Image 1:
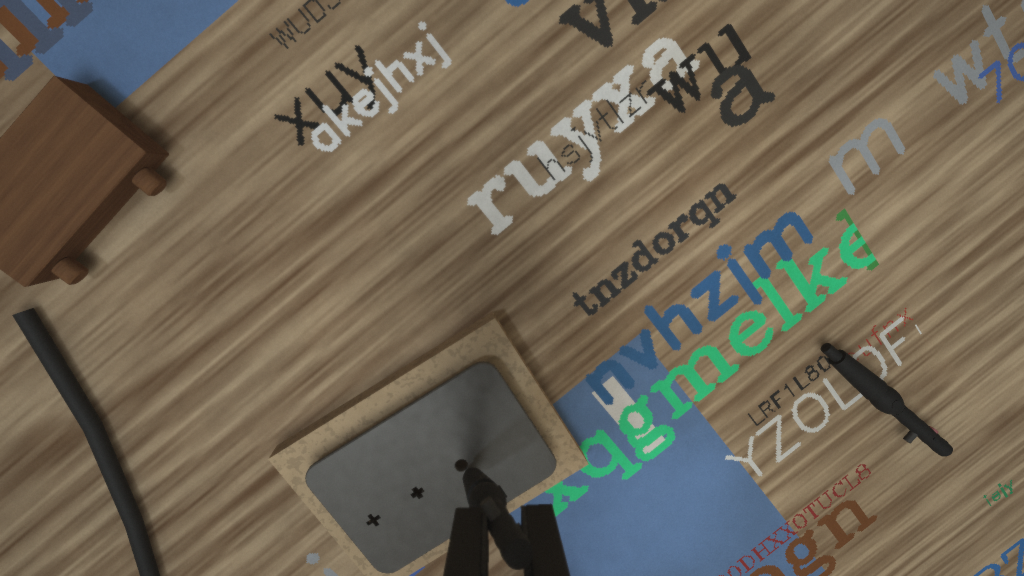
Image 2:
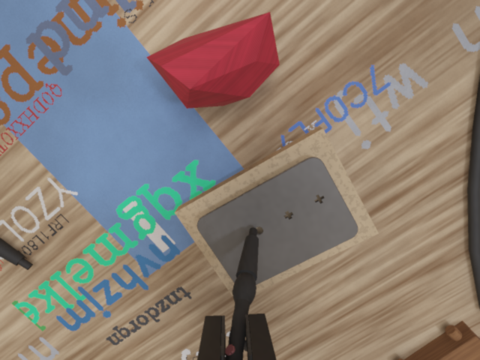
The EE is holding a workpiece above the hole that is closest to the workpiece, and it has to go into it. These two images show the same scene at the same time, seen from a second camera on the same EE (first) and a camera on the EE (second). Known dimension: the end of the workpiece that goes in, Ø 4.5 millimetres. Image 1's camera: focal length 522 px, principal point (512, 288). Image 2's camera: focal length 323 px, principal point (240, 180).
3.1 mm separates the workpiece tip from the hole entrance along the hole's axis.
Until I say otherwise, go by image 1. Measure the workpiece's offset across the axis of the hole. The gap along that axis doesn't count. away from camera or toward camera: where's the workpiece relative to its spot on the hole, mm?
away from camera, 1.9 mm
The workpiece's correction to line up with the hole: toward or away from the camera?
Toward
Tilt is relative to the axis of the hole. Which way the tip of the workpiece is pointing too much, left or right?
It points too much to the left.
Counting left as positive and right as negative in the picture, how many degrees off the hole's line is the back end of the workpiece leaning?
-6.0°
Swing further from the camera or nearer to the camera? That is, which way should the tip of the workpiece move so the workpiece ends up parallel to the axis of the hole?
nearer
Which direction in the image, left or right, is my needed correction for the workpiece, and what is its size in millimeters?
Left, 3.0 mm
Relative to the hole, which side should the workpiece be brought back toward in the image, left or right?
Left
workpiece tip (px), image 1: (470, 474)
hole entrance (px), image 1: (461, 465)
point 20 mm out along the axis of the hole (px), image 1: (463, 497)
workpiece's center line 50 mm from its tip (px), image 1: (494, 513)
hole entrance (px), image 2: (259, 230)
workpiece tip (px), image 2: (253, 230)
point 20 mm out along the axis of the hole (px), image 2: (259, 247)
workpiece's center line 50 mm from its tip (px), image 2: (241, 311)
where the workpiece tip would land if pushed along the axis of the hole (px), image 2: (253, 227)
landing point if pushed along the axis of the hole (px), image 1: (470, 469)
